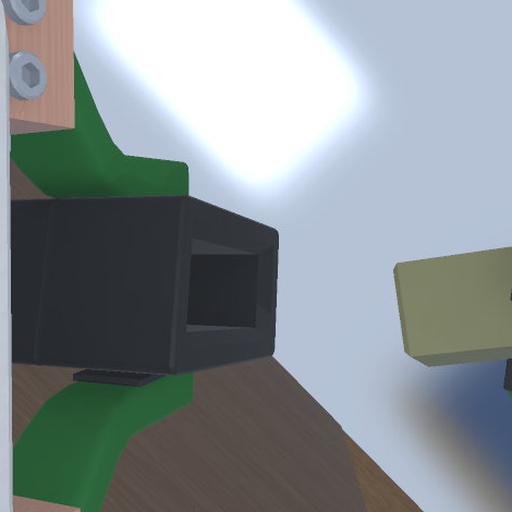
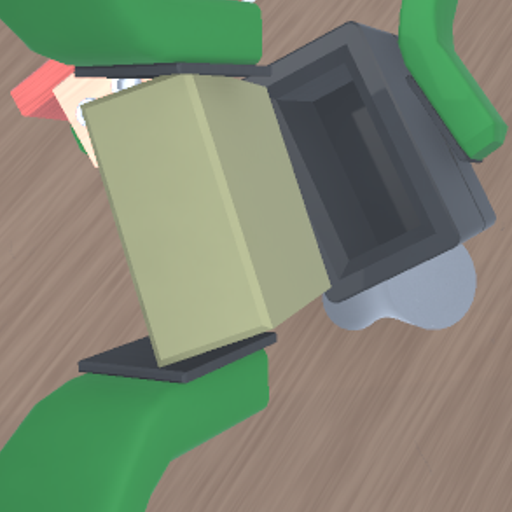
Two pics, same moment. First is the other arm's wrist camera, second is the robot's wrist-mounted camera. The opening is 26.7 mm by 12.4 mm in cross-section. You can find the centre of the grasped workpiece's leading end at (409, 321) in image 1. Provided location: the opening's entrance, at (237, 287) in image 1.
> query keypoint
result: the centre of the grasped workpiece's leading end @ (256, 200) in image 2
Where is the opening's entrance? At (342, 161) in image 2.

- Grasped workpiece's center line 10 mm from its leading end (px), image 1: (483, 312)
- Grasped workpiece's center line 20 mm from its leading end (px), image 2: (206, 209)
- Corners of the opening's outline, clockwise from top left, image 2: (270, 99), (340, 61), (418, 226), (344, 262)
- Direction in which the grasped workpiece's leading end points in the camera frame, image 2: [0.10, 0.09, 0.99]
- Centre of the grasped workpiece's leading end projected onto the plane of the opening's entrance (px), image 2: (326, 187)
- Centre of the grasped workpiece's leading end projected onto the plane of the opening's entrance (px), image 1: (241, 314)
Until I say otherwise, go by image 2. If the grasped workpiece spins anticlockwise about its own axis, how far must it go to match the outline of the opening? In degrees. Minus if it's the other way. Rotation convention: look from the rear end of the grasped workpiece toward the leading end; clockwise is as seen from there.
7
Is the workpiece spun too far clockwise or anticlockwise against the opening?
clockwise
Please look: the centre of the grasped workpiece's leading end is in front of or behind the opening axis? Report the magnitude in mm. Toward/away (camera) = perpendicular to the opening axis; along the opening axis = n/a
3 mm behind
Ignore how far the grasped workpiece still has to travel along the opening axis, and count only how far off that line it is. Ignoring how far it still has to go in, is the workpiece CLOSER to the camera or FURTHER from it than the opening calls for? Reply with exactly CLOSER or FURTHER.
FURTHER
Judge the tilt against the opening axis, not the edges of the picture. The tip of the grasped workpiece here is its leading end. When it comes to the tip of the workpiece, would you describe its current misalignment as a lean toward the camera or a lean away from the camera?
Away
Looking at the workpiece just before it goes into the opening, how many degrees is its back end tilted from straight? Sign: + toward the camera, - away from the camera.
+9°
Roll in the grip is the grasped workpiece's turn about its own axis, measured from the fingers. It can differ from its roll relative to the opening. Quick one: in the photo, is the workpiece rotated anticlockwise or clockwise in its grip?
It's rotated anticlockwise in its grip.
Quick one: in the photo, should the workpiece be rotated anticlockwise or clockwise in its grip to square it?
It should be rotated clockwise in its grip.
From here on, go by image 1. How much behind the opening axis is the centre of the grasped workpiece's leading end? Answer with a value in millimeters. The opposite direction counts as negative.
2
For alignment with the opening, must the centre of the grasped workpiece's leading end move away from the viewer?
No
